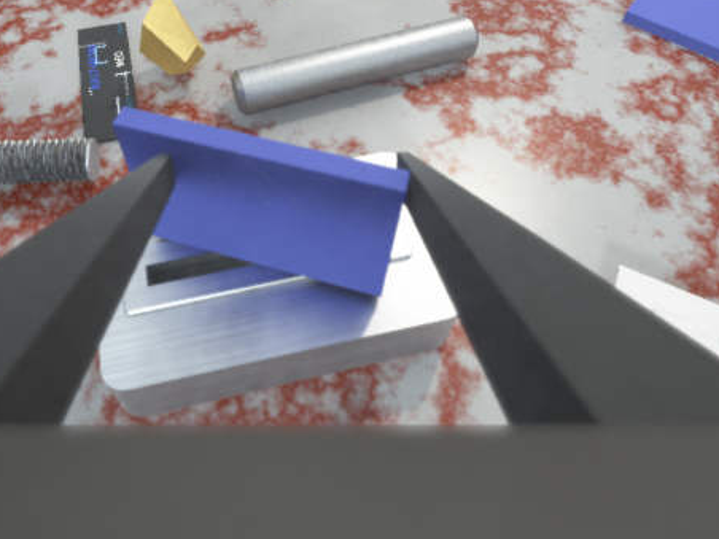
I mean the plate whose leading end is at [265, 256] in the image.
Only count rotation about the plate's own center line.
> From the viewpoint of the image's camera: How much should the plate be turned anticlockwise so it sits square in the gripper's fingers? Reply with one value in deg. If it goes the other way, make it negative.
17

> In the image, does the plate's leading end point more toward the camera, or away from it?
Away
